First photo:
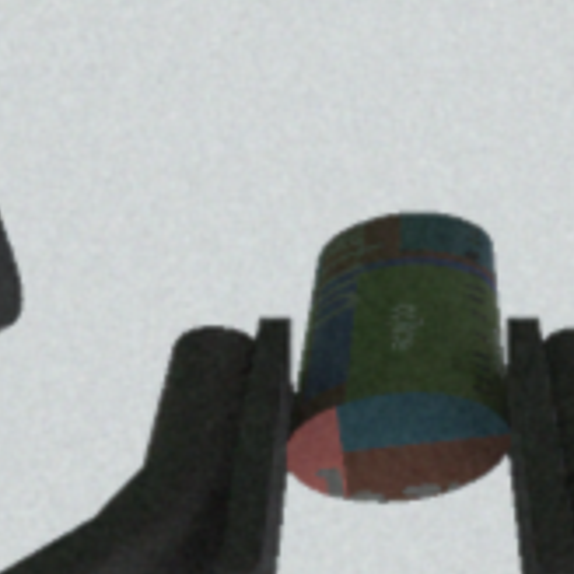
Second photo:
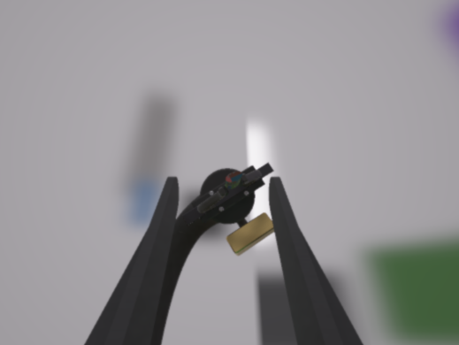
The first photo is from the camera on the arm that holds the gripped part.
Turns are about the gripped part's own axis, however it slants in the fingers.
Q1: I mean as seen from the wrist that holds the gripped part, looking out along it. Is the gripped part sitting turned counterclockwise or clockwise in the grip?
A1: counterclockwise
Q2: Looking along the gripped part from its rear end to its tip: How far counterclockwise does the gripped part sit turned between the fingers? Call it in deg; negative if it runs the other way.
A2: 7
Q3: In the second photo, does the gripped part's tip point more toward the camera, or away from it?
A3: toward
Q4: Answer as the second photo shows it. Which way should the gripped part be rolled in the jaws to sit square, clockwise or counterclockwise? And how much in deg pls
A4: 7° counterclockwise
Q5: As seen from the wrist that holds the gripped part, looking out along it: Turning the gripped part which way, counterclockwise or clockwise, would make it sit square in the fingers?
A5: clockwise
